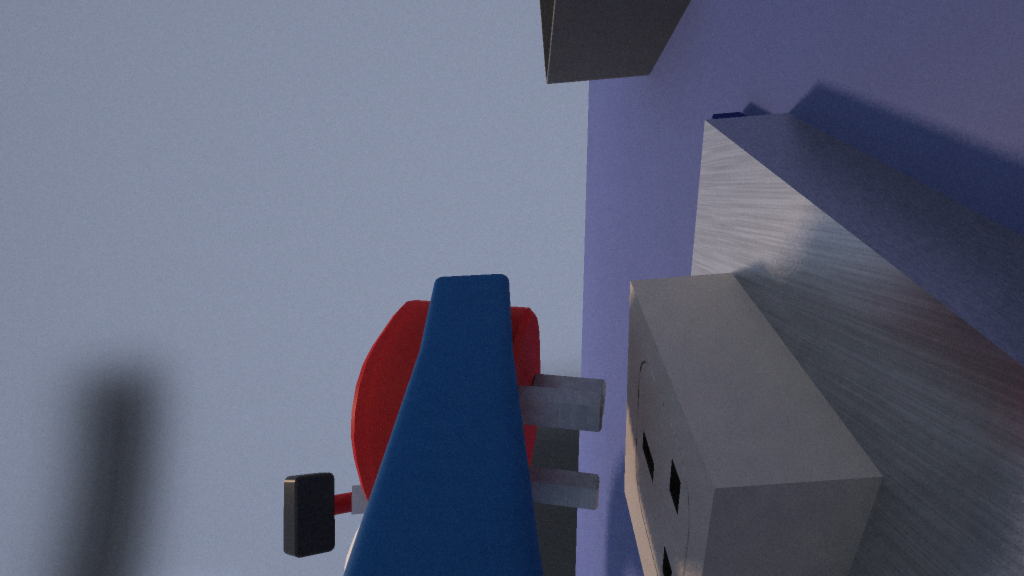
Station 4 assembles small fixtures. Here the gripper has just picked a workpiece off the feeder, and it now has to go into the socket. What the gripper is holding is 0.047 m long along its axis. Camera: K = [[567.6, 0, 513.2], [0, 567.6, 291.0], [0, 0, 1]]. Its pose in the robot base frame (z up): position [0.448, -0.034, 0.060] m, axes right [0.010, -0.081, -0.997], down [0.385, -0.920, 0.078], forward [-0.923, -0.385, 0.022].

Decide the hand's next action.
Tilt the workpiece's back end 10° down in the image and 7° toward the camera, pivoting on its leading end. Move the workpiece 13.0 mm down in the image and 12.9 mm toward the camera. Then slide it straight in.

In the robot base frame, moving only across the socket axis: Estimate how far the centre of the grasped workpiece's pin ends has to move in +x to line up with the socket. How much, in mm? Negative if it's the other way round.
18.3

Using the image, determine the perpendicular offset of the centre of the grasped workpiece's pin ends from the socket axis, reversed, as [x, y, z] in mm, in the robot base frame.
[18.3, -2.0, 0.0]

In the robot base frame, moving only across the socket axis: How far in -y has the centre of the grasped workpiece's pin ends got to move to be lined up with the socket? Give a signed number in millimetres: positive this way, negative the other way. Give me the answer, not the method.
2.0

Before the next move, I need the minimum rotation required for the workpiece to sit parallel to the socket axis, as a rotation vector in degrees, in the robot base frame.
[4, 12, 0]

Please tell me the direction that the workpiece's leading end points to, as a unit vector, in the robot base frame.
[0.20, -0.06, -0.98]
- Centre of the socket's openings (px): [657, 486]
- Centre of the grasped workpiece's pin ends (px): [603, 421]
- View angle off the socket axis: 79°
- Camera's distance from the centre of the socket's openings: 11.4 cm
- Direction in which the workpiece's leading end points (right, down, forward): [0.98, 0.06, -0.18]
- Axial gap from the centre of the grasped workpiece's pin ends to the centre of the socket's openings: 7.1 mm
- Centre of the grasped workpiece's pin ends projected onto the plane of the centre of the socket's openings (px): [636, 418]
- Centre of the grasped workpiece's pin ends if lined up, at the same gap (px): [618, 489]
